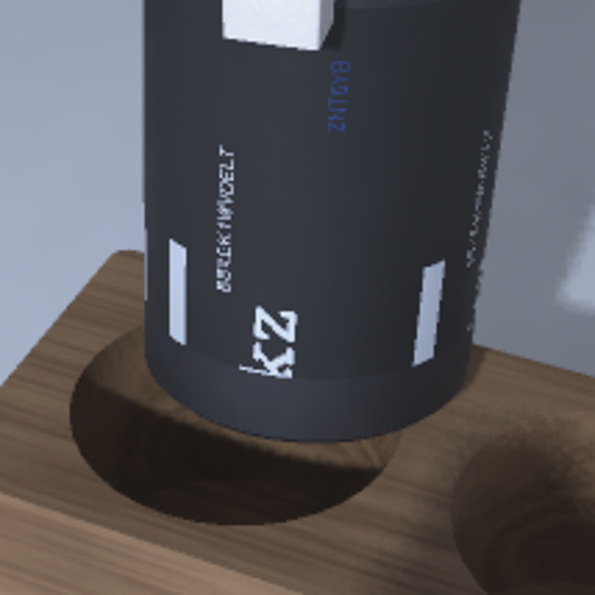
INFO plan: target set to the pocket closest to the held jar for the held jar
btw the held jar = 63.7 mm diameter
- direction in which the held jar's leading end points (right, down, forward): [-0.01, 0.77, 0.64]
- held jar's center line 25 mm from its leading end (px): [313, 243]
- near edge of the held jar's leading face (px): [303, 443]
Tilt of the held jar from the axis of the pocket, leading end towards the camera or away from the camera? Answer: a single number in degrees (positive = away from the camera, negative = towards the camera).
-8
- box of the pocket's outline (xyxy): [70, 307, 402, 525]
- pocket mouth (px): [235, 409]
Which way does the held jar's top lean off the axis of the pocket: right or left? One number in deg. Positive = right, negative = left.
0
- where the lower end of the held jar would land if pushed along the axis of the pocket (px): [304, 374]
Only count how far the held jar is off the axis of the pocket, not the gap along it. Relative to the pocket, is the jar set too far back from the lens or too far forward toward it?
Too far back from the lens, 11.5 mm.
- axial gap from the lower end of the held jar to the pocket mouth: 4.1 mm
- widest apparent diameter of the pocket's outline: 333 px
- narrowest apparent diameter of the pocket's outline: 217 px
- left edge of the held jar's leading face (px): [155, 351]
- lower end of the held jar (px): [305, 358]
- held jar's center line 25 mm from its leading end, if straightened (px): [313, 252]
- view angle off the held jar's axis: 59 degrees
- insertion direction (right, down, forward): [0.00, 0.68, 0.73]
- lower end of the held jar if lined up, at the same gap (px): [236, 393]
